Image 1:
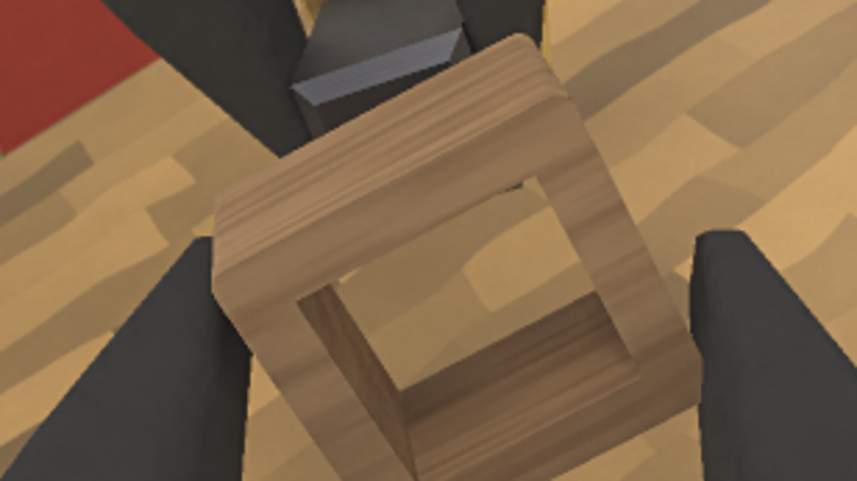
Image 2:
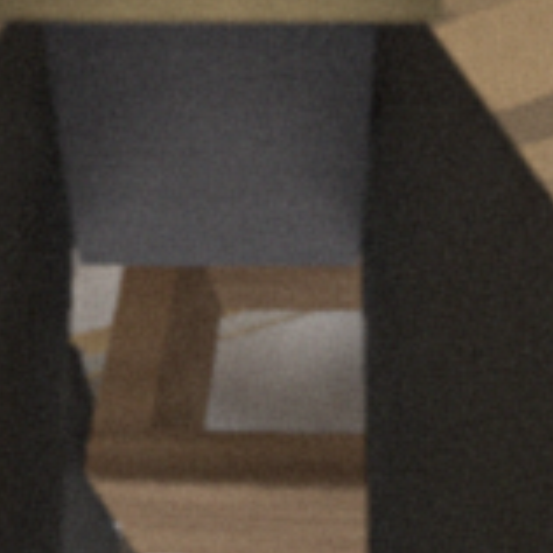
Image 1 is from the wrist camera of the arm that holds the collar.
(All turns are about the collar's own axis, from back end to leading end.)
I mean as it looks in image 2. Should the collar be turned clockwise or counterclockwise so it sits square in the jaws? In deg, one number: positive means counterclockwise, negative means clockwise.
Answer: 26
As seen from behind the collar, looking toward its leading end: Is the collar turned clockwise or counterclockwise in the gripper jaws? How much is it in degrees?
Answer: counterclockwise, 26 degrees
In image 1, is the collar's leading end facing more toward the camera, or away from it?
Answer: away
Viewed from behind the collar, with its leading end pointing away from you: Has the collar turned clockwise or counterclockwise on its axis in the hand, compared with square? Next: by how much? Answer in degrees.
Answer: counterclockwise, 26 degrees
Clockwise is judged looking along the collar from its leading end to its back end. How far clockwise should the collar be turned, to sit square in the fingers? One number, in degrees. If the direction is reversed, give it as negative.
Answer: -26
